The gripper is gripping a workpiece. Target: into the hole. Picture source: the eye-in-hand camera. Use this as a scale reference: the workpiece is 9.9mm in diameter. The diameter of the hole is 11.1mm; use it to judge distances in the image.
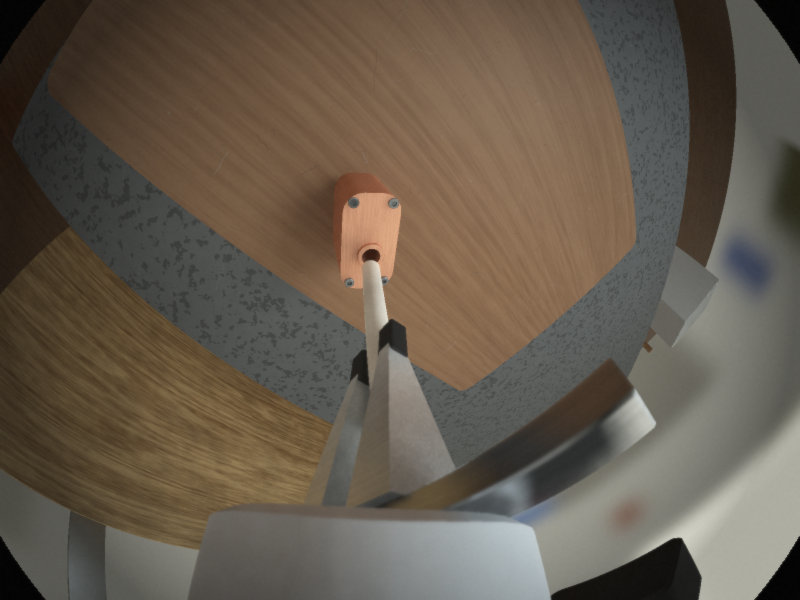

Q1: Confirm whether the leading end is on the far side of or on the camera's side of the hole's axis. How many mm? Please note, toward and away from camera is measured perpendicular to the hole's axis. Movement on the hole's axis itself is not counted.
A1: 0 mm
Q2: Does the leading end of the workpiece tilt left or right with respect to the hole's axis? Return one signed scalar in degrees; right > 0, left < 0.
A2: 7
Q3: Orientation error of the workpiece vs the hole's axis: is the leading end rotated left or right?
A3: right
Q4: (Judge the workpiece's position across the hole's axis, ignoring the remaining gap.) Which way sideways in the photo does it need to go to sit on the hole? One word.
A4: right
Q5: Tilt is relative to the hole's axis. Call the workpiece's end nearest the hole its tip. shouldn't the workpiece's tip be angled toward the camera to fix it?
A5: yes
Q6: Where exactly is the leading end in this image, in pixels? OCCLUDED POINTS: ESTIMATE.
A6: (370, 268)
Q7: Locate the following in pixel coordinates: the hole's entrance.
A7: (371, 257)
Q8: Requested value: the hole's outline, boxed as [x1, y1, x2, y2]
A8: [361, 248, 380, 265]
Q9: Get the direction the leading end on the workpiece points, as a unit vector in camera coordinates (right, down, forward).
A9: [-0.14, -0.56, 0.82]
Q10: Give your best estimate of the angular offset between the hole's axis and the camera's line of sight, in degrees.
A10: 31°
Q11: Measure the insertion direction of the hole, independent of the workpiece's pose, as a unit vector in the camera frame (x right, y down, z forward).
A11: [-0.29, -0.60, 0.75]
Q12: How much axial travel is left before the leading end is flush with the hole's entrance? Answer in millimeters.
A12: 10 mm
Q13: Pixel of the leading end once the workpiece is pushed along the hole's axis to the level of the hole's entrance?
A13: (367, 259)
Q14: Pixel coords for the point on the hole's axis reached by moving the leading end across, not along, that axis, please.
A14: (374, 265)
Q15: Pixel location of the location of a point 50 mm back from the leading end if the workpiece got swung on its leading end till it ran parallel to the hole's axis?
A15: (395, 328)
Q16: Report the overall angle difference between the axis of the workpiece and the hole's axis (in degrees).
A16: 10°
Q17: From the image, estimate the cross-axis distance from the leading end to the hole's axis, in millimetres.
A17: 3 mm
